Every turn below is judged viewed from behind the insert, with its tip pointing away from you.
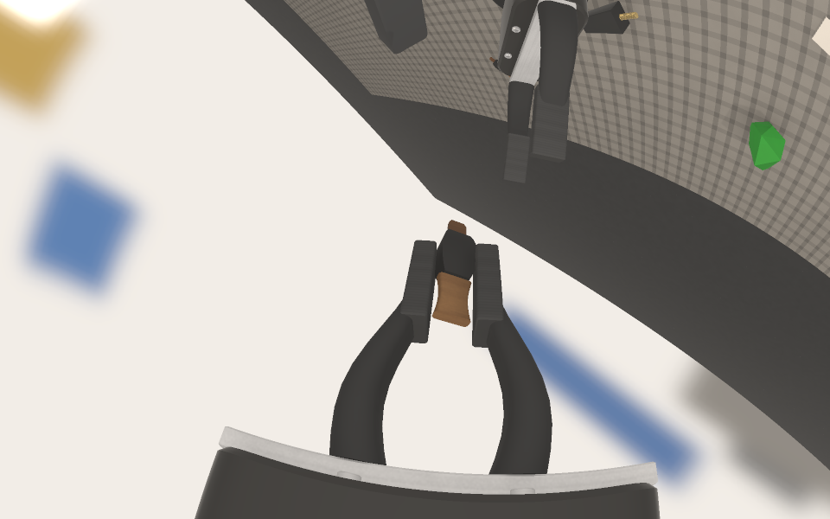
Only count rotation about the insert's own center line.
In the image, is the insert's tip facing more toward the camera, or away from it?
Away
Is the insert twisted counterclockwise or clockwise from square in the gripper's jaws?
Clockwise
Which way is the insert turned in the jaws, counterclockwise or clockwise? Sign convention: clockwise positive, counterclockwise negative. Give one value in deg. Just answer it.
20
